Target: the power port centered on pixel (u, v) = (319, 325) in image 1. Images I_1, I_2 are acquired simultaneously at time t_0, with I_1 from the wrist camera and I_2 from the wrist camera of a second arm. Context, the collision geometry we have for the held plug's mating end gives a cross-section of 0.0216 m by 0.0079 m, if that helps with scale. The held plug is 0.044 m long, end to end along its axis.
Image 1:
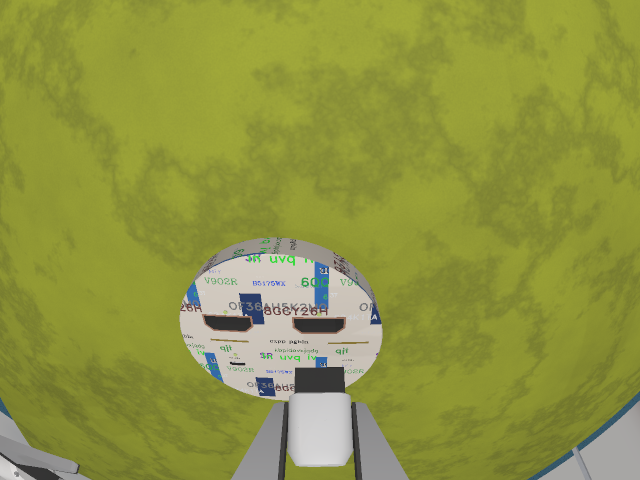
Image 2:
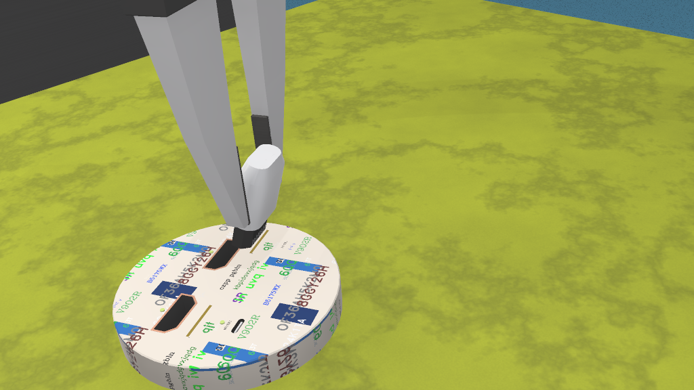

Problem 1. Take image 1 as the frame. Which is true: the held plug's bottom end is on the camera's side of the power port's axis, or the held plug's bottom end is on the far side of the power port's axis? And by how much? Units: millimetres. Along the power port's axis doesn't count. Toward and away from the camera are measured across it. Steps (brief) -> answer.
Image 1: leading end at (319, 370), power port at (319, 325)
Image 2: leading end at (250, 235), power port at (224, 254)
Let g be the gap along the axis, d the offset away from image 1's camera, and s the offset to the right in image 1
s ≈ 0.3 mm
In image 1 it looks 20.6 mm out along the axis: 0.68 g + 0.73 d = 20.6
In image 2 it looks 6.3 mm out along the axis: 0.82 g - 0.33 d + 0.48 s = 6.3
Solving: g = 13.7 mm, d = 15.4 mm
Final answer: far side, 15.4 mm

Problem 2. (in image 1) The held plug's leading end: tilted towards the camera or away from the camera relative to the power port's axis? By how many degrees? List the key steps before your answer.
If it were straight, the held plug would be seen about 51° from end-on
It's seen about 67° from end-on
Its back end leans 67 - 51 = 16° away from the camera, so its leading end points towards the camera
Final answer: towards, 16°

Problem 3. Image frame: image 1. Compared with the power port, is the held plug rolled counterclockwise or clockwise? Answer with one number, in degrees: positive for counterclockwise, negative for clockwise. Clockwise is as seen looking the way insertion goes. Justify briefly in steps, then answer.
Across its leading end, its midline runs from (295, 370) to (343, 370)
Matched to the power port, that would run from (295, 370) to (343, 370)
So it's rolled about 0°
Final answer: 0
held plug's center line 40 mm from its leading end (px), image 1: (320, 457)
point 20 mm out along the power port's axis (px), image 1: (318, 358)
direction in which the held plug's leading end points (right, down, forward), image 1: [-0.01, -0.70, 0.71]
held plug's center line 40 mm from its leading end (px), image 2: (263, 163)
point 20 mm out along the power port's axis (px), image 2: (217, 219)
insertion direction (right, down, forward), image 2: [0.06, 0.85, 0.52]
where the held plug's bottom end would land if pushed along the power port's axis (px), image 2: (254, 259)
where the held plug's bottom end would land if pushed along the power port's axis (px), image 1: (319, 348)

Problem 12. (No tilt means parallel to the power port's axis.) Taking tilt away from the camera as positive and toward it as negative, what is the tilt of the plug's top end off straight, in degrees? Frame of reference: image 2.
-9°
